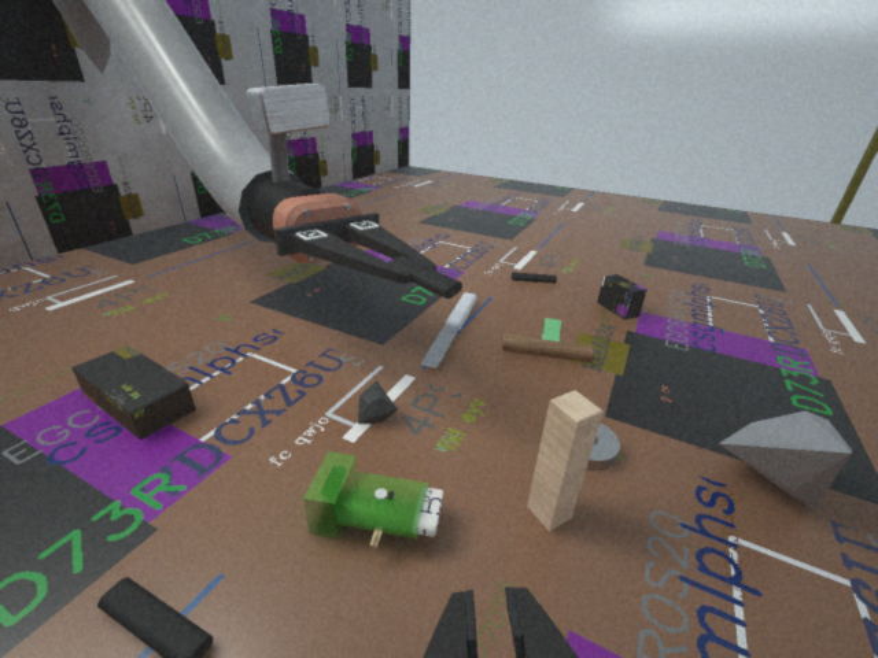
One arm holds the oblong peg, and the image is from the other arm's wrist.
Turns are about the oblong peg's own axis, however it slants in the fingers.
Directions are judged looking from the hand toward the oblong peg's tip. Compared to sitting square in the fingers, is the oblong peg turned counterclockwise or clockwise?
clockwise

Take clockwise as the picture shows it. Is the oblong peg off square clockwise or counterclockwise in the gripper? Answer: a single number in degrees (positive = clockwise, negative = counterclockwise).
-14
